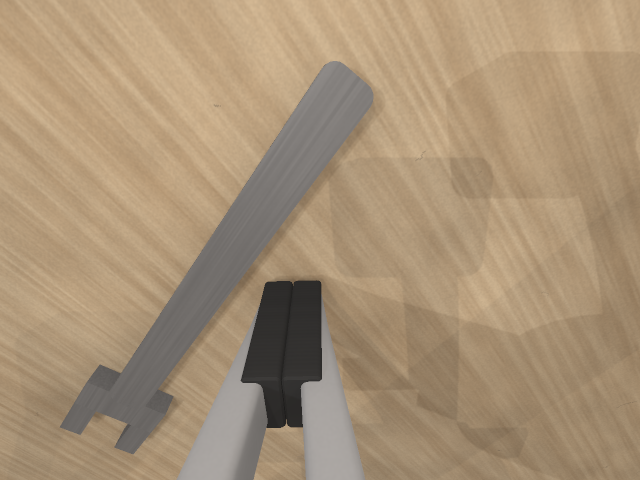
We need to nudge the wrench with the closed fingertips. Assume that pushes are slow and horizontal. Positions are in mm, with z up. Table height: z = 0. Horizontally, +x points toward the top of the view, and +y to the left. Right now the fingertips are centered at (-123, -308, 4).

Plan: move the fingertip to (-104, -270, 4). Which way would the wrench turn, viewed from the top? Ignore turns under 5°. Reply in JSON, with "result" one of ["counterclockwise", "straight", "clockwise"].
{"result": "counterclockwise"}

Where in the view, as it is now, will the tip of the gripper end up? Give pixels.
(164, 251)

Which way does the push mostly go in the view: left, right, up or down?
left

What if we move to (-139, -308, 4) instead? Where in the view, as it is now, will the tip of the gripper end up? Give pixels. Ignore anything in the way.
(296, 339)

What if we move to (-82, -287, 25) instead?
(181, 205)
